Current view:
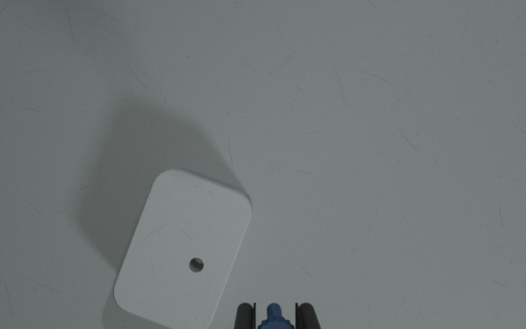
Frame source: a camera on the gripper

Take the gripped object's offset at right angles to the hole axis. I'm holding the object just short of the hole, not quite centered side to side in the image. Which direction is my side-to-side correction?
Leftward.
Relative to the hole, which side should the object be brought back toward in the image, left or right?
Left
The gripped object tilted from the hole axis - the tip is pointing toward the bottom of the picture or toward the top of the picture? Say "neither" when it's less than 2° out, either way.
neither
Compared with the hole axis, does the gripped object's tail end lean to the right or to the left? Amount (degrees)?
0°
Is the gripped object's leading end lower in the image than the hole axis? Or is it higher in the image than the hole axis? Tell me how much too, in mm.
lower, 9.6 mm
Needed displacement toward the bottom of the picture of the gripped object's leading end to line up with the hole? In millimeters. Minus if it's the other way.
-9.6
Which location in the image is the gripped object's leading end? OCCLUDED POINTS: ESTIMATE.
(274, 309)
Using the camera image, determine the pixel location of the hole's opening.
(196, 265)
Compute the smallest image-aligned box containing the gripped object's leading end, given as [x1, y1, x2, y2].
[266, 302, 281, 316]
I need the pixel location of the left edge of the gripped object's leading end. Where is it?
(266, 309)
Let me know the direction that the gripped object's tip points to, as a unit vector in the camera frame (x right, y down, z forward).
[0.00, 0.00, 1.00]
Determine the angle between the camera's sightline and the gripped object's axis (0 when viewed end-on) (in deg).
17°
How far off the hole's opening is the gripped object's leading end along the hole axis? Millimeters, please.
Hard to tell from nearly end-on: roughly 19 to 44 mm. A side view would help.
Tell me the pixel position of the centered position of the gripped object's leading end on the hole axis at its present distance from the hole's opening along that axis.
(182, 286)
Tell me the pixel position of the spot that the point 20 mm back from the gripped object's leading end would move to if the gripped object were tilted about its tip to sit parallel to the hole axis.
(275, 326)
